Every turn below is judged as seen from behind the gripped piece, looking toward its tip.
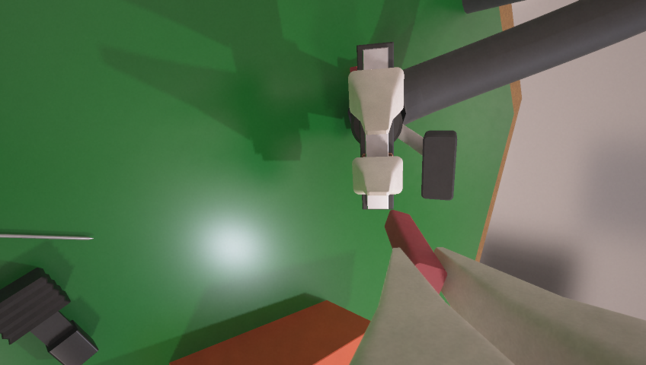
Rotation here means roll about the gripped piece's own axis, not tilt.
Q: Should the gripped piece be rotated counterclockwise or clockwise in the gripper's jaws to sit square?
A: counterclockwise
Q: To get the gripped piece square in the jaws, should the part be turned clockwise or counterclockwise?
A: counterclockwise
